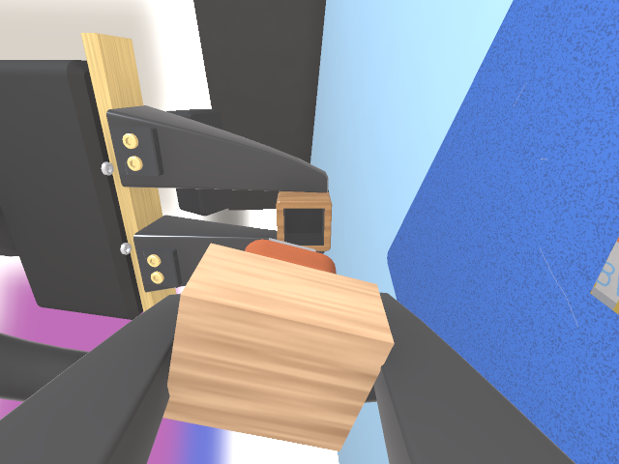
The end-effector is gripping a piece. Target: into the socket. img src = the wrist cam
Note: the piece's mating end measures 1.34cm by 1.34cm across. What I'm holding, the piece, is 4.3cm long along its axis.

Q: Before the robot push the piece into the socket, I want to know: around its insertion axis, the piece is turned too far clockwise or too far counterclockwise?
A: Too far clockwise
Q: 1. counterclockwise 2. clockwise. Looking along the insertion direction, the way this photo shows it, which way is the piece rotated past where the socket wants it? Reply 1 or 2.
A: 2
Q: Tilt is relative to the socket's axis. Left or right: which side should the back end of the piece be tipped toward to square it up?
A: Right
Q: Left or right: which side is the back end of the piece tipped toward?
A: Left
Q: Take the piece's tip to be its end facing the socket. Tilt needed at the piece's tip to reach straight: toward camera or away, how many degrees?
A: Away, 2°
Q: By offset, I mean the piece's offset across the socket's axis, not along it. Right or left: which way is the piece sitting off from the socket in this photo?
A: left
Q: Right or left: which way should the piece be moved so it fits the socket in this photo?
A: right
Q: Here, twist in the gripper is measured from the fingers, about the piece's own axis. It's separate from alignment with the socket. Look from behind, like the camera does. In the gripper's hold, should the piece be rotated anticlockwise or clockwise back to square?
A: It should be rotated anticlockwise by 15 degrees.
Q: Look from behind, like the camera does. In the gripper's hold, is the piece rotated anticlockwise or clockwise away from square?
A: It's rotated clockwise by 15 degrees.
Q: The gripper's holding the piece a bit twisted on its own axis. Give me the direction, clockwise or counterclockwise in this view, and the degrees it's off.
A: Clockwise, 15°
